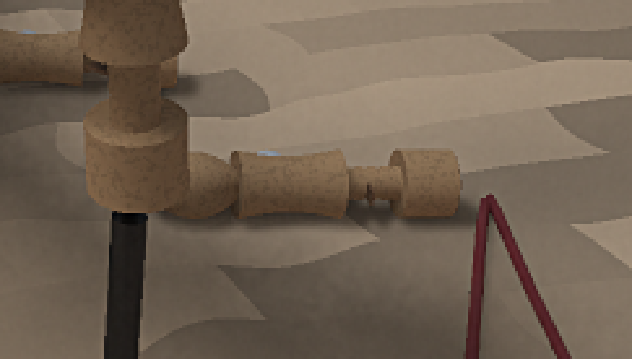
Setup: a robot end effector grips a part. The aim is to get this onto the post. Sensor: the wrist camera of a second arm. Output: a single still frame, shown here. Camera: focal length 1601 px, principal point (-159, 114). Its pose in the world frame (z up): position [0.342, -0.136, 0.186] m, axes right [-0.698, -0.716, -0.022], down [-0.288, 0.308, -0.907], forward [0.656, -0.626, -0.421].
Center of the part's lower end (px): (137, 186)
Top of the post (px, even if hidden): (130, 209)
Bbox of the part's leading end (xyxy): [87, 160, 189, 214]
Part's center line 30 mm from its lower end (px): (132, 19)
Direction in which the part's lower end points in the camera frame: [0.12, 0.86, 0.49]
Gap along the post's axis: 4.4 mm
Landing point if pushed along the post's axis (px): (136, 211)
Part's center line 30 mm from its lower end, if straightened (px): (149, 12)
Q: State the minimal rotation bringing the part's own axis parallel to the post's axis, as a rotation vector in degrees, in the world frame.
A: [7, -1, 0]
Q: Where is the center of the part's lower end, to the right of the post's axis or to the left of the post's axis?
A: Right
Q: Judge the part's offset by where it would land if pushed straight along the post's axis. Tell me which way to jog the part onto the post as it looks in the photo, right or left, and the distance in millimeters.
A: Left, 1.0 millimeters
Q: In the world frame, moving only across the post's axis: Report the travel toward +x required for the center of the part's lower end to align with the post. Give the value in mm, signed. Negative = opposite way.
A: 1.2
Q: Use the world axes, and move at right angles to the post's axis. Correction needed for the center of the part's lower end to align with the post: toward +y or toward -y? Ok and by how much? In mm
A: +y, 0.1 mm
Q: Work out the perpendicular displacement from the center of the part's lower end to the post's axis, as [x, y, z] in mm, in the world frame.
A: [1.2, 0.1, 0.0]
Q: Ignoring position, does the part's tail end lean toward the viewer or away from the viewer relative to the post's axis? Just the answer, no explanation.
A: Toward
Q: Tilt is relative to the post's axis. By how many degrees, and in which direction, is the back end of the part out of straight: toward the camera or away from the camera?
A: 5.5°, toward the camera
